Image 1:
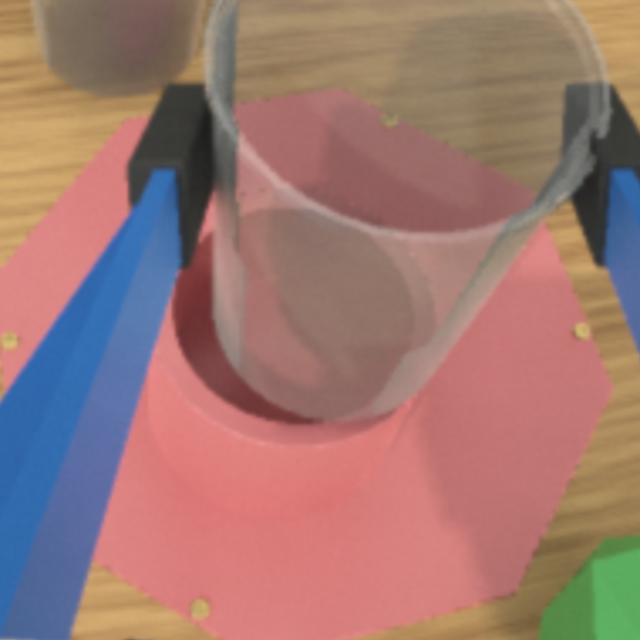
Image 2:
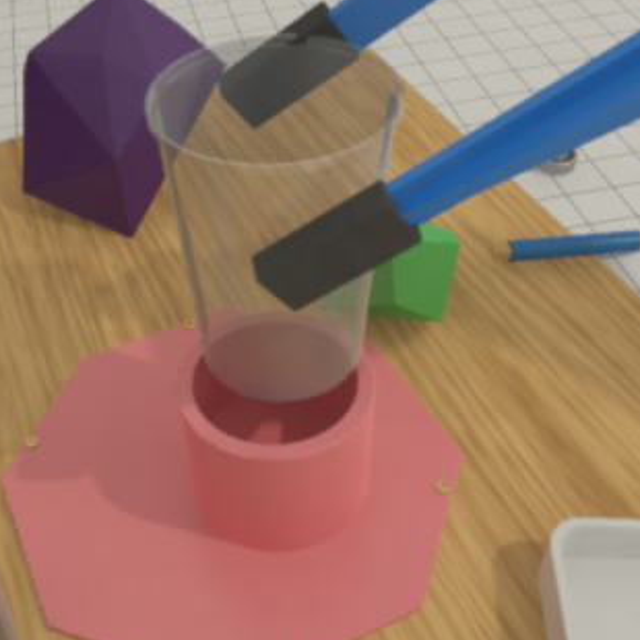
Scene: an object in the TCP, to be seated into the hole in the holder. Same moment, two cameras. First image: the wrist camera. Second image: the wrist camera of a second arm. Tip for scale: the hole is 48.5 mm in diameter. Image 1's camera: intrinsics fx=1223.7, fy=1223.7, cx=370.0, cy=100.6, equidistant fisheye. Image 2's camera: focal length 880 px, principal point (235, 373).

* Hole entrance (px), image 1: (294, 310)
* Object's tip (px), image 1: (332, 311)
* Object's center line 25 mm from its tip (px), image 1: (352, 247)
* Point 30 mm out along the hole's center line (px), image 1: (312, 235)
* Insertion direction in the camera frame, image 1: [-0.16, 0.59, 0.79]
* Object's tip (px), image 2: (282, 342)
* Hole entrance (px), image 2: (274, 379)
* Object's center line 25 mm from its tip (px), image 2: (279, 276)
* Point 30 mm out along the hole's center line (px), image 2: (271, 302)
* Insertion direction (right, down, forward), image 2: [0.06, 0.68, 0.73]
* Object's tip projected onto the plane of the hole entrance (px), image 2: (282, 361)
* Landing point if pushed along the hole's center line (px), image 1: (327, 328)
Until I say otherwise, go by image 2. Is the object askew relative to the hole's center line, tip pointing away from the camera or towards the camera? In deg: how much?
0°
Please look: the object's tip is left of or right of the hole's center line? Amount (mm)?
3 mm right
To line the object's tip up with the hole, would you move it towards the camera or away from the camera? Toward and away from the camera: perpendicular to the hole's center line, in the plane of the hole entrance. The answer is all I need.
Towards
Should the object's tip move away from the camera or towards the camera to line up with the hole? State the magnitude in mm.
7 mm towards
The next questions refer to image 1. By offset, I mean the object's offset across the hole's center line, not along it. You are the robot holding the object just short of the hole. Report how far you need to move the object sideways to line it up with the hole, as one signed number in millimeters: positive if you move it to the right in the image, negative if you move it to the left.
-7 mm
